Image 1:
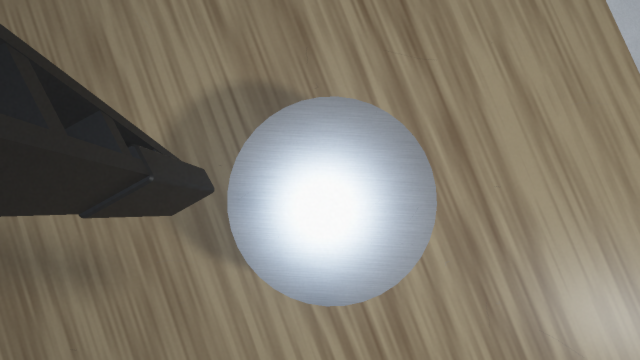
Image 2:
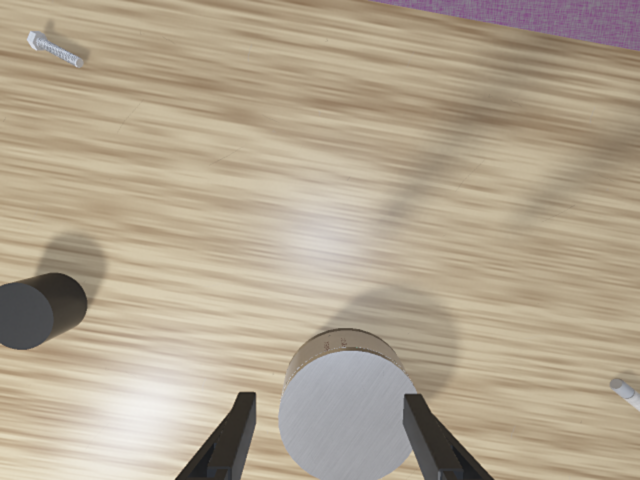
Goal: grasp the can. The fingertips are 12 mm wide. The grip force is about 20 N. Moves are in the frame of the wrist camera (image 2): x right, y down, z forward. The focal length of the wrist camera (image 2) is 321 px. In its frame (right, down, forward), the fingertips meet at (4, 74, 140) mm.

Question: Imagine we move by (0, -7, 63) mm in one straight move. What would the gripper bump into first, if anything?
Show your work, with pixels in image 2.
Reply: Path of the gripper's tip: (330, 408) to (326, 345)
Height above the table: 80 mm to 16 mm
After 46 mm, a finger hits the can at (394, 371).
Answer: The can
